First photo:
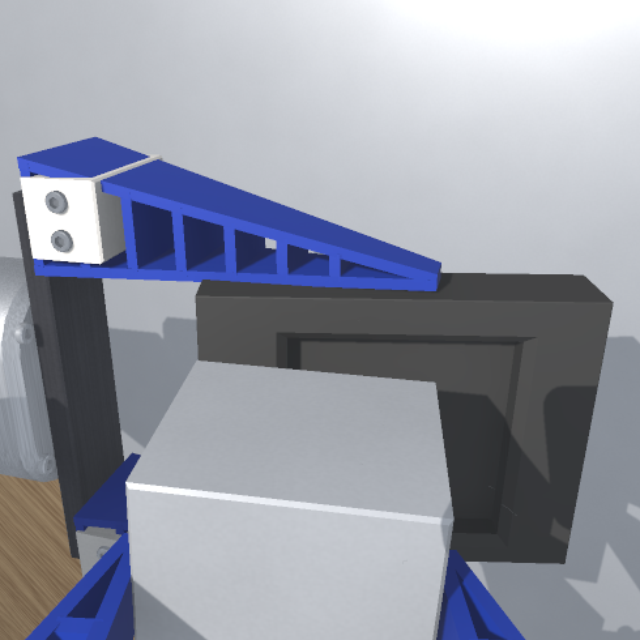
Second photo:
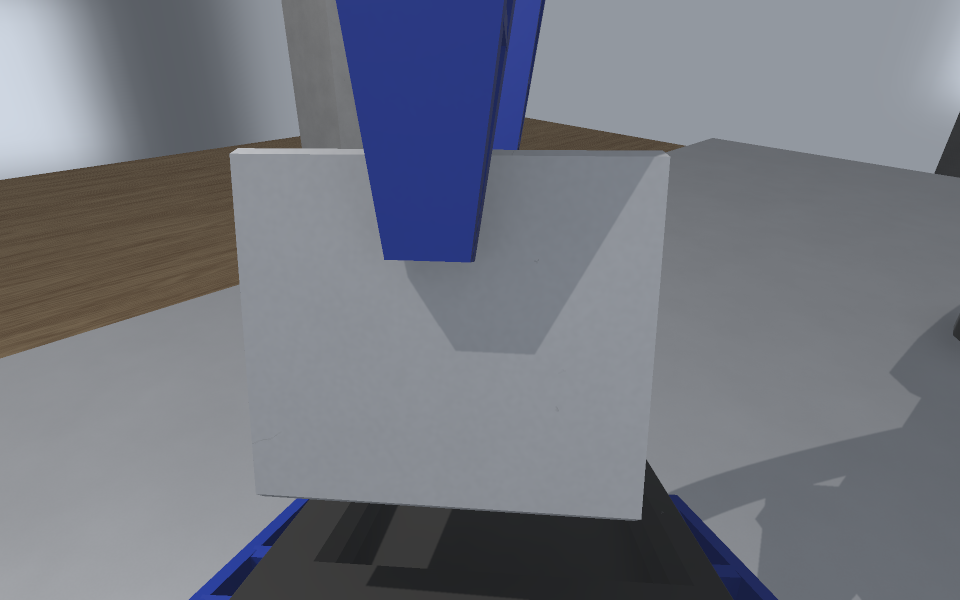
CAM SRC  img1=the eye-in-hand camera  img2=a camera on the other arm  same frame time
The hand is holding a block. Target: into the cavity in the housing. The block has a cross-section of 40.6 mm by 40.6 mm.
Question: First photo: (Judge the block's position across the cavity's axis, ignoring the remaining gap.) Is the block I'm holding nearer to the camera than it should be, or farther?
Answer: It's nearer than it should be.

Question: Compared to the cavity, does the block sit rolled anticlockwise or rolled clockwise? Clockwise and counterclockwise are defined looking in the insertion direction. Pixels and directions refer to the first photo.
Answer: clockwise

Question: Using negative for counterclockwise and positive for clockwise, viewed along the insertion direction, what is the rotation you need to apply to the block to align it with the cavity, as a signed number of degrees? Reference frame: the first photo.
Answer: -2°

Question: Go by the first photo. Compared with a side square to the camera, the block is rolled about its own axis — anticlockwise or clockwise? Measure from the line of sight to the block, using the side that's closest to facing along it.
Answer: anticlockwise

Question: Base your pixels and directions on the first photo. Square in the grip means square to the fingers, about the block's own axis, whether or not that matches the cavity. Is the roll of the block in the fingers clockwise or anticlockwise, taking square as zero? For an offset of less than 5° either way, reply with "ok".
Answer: ok

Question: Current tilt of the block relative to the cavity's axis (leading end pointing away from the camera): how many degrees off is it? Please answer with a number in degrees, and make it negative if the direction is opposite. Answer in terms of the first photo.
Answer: +1

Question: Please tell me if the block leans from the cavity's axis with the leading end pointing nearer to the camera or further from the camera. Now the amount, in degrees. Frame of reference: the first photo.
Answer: 1° further

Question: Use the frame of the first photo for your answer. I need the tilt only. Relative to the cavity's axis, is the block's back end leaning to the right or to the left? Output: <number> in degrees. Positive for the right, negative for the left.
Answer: -6

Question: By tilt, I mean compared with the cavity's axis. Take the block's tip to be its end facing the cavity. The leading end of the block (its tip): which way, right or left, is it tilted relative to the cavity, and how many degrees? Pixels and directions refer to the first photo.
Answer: Right, 6°

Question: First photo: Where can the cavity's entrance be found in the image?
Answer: (398, 446)

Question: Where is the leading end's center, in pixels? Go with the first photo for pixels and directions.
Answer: (308, 470)

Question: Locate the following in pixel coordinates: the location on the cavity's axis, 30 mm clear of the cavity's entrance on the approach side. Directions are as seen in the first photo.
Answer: (418, 547)

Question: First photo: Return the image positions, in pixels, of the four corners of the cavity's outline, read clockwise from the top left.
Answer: (286, 342), (526, 346), (499, 540), (285, 534)

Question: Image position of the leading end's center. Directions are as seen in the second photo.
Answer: (465, 427)

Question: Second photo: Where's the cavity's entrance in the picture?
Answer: (503, 488)

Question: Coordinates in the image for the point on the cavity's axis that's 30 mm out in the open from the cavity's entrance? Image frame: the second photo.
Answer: (509, 321)

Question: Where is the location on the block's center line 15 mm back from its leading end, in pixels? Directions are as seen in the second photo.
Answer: (466, 324)

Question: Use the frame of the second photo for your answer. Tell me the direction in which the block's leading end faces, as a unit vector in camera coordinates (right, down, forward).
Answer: [-0.01, 0.98, 0.20]

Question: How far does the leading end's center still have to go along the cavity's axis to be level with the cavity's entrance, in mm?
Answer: 17.2 mm

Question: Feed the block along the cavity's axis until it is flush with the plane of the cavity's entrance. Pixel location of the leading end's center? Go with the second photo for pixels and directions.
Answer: (462, 543)

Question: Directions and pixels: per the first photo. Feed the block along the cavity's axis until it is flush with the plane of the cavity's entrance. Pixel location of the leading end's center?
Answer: (309, 420)
